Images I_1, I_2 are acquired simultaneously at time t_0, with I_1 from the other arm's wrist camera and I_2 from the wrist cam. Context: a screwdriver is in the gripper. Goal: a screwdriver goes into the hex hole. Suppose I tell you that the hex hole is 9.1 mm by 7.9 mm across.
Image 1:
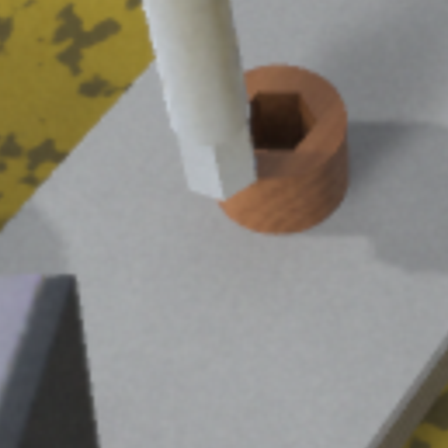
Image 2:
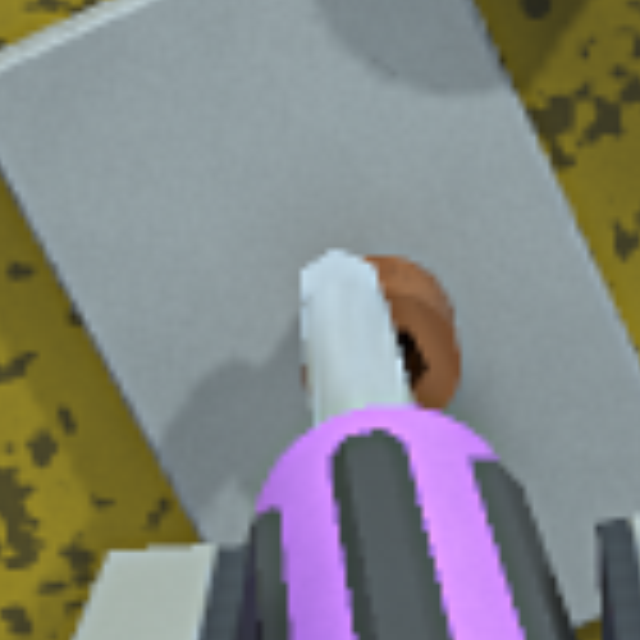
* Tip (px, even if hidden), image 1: (222, 172)
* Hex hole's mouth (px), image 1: (276, 120)
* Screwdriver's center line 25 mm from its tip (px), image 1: (190, 18)
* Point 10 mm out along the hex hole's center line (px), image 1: (271, 65)
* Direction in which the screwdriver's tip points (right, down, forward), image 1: [0.05, 0.67, 0.74]
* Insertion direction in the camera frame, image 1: [-0.01, 0.65, 0.76]
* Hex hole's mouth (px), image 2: (382, 365)
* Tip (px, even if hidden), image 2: (338, 287)
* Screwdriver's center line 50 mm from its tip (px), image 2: (379, 490)
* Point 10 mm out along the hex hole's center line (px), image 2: (384, 404)
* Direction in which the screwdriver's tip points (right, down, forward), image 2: [-0.11, -0.28, 0.95]
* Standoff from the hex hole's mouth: 2.2 mm
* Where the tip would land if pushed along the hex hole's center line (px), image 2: (338, 279)
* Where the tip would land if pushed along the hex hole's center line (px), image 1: (223, 184)
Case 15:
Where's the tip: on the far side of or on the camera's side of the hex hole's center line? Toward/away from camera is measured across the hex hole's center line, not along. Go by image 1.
Camera's side
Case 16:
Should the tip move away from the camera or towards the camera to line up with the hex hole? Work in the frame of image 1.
Away
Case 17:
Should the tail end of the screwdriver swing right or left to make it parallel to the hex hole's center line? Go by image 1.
Right
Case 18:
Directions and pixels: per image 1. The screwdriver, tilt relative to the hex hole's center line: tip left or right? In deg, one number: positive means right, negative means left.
2.8
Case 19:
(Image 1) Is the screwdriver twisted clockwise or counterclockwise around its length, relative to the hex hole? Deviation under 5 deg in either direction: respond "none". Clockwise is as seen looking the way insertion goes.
Clockwise
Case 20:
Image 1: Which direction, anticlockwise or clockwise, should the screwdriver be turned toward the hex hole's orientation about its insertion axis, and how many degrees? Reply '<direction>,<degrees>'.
anticlockwise,20.5
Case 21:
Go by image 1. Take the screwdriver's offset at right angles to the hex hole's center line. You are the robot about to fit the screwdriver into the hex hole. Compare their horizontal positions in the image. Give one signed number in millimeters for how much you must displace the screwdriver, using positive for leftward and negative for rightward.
-6.3 mm
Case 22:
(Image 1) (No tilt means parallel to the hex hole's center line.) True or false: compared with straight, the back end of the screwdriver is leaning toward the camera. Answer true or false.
false
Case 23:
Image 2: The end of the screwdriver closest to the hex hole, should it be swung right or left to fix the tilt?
It should be swung right.
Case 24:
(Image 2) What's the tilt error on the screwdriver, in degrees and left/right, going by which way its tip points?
3.3° left
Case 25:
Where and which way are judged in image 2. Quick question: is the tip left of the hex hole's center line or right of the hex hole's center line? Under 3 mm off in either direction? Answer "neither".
Left
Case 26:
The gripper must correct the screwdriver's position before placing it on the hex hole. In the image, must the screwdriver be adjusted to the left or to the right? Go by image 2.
To the right
